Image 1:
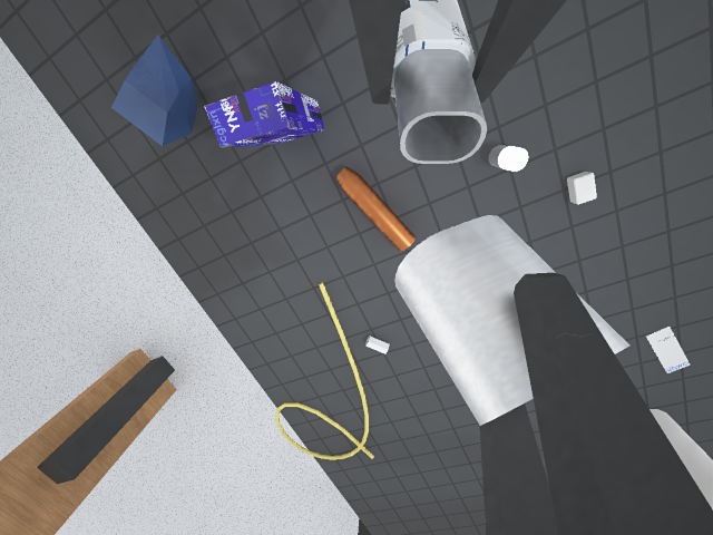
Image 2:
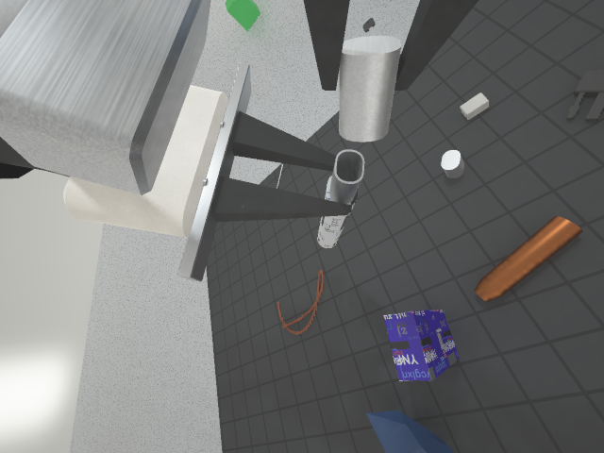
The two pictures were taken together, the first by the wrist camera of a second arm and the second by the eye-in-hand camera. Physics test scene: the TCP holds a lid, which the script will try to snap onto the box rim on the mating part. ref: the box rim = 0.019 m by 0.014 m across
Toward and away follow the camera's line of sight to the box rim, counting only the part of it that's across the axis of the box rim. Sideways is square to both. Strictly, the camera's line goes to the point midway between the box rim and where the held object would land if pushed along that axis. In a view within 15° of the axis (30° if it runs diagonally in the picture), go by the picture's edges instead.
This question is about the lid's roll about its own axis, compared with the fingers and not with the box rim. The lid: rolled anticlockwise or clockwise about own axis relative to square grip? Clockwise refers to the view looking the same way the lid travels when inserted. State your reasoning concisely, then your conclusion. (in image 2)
Across its leading end, its midline runs from x=339, y=127 to x=387, y=127
Square in the fingers, that would run from x=339, y=129 to x=386, y=125
So it's rolled about 9° clockwise
Answer: Clockwise
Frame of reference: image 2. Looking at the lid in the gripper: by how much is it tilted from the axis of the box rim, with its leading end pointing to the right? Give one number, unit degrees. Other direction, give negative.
13
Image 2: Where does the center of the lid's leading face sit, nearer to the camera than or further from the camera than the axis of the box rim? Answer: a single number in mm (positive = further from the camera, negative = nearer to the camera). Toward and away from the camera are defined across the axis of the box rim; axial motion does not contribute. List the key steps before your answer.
Image 2: leading end at x=363, y=127, box rim at x=349, y=166
Image 1: leading end at x=448, y=255, box rim at x=442, y=140
Let g be the gap along the axis, d the offset away from image 2's camera, and s the offset to the right in image 2
s ≈ 0.5 mm
In image 2 it looks 14.3 mm out along the axis: 0.55 g + 0.83 d = 14.3
In image 1 it looks -2.7 mm across the axis (right is positive): 0.84 d - 0.55 s = -2.7
Solving: g = 30.4 mm, d = -2.9 mm
Answer: -2.9
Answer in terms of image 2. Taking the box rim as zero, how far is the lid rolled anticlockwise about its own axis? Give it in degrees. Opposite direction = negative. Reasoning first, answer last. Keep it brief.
Across its leading end, its midline runs from x=339, y=127 to x=387, y=127
Matched to the box rim, that would run from x=339, y=127 to x=387, y=126
So it's rolled about 1° clockwise
Answer: -1
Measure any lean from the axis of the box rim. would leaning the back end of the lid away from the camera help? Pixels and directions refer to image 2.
no
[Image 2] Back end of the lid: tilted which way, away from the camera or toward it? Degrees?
Away from the camera, 22°
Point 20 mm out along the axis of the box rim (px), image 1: x=455, y=210
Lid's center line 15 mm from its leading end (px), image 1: x=503, y=325
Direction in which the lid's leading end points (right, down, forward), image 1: [-0.40, -0.74, 0.54]
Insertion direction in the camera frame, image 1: [0.00, -0.89, 0.46]
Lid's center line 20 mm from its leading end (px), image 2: x=368, y=63
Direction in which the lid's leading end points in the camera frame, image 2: [0.10, 0.68, 0.72]
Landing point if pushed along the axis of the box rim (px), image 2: x=349, y=171
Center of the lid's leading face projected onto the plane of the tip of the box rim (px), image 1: x=429, y=139
